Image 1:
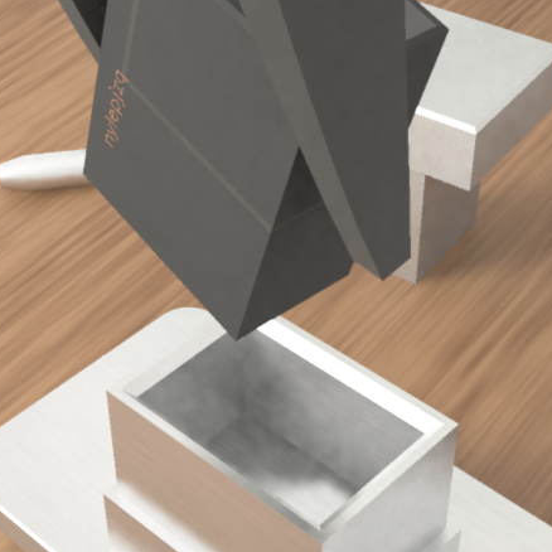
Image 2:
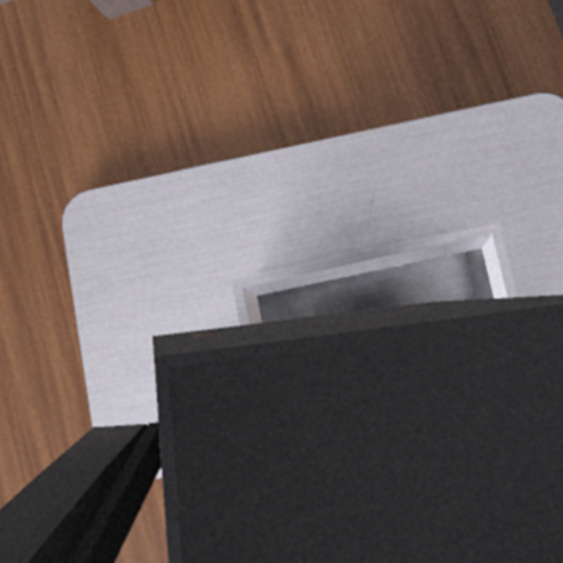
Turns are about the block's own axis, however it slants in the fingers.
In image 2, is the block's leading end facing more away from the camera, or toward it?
away
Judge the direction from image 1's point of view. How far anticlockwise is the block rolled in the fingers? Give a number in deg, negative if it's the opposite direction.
3
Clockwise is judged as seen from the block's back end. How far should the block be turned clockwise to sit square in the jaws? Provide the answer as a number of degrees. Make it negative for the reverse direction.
3
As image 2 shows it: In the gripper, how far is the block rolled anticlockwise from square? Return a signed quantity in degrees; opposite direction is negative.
3
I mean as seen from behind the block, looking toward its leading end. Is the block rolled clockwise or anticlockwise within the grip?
anticlockwise
